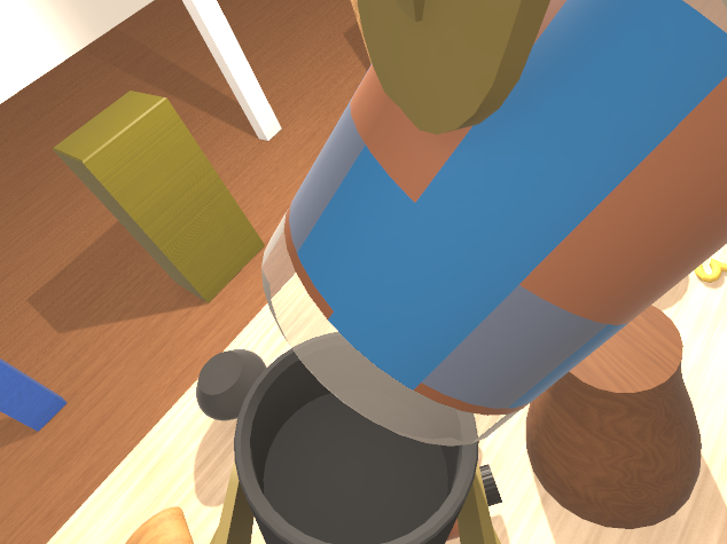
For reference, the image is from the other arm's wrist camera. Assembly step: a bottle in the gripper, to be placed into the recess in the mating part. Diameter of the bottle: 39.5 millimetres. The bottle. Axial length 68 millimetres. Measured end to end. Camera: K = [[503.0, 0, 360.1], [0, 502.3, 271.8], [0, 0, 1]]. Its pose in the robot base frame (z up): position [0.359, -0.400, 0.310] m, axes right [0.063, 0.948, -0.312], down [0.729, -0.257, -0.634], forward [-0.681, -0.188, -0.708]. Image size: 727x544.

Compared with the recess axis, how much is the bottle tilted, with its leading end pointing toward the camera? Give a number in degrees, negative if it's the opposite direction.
12

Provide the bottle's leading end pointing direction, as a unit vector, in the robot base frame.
[0.12, -0.76, -0.64]

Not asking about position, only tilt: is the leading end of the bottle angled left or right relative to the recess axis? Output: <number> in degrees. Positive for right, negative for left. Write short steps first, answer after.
Leading end at (386, 323)
30 mm back along its center line: (533, 149)
If it were straight, that would be at (402, 135)
The difference has a component of 143.4 px right
At about 9.72 px/mm, that's 143.4 / 9.72 = 14.8 mm
Its tail end leans asin(14.8 / 30) = 30° that way, so its leading end points left
Final answer: -30

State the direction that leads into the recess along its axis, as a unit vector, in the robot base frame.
[0.00, -0.33, -0.95]

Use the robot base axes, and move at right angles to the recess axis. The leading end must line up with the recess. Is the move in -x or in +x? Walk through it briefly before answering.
Move right ≈ -4.1 mm, along [0.12, 0.94, -0.32]
Move away from the camera ≈ 2.5 mm, along [-0.99, 0.11, -0.04]
x: -4.1 × 0.12 + 2.5 × -0.99 = -3.0 mm
Final answer: -x
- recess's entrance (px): (356, 427)
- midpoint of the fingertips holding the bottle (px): (612, 64)
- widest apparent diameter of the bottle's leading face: 259 px
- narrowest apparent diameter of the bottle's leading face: 146 px
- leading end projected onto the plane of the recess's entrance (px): (376, 440)
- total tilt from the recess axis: 32°
